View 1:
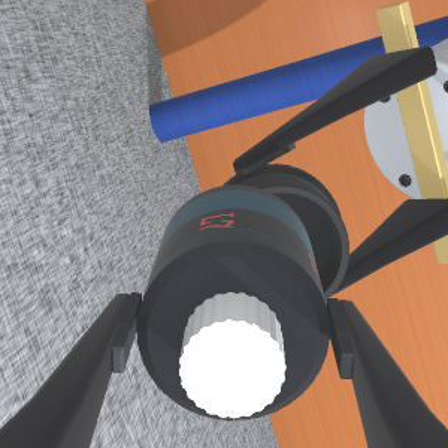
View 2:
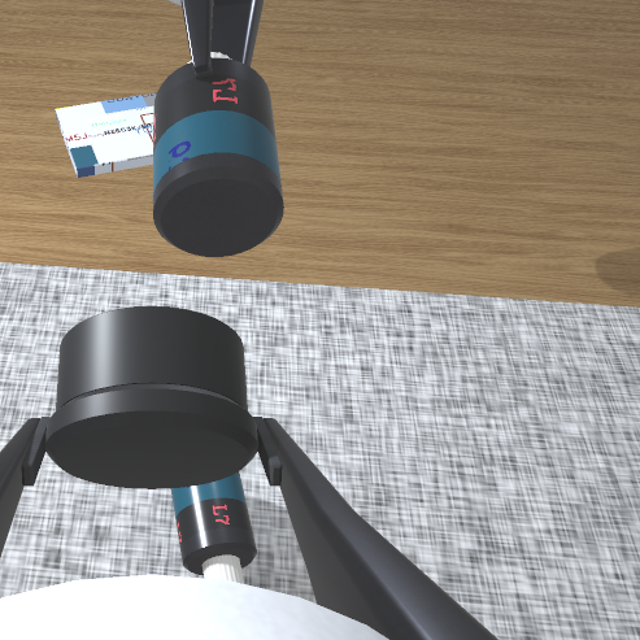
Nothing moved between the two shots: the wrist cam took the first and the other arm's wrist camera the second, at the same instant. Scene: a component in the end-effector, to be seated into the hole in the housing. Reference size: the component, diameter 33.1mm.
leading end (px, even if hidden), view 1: (235,256)
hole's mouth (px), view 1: (280,253)
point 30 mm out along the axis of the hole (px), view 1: (294,290)
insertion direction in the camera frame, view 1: [-0.07, -0.24, 0.97]
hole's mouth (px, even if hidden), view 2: (151,352)
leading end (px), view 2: (218,220)
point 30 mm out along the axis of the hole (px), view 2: (151,237)
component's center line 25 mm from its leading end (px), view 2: (214,150)
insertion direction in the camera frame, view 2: [0.00, 0.88, -0.47]
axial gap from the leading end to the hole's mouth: 43 mm
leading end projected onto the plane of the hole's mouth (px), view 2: (226,373)
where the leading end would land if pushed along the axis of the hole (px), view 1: (226,208)
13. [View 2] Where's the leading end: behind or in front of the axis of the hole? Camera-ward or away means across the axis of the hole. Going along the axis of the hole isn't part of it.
behind
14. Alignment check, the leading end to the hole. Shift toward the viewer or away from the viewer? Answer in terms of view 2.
toward
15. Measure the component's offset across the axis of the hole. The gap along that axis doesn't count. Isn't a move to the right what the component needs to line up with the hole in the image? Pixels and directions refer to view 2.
No
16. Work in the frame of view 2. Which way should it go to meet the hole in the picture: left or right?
Left
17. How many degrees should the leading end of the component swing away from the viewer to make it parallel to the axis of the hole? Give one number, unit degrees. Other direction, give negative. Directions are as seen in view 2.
4.1
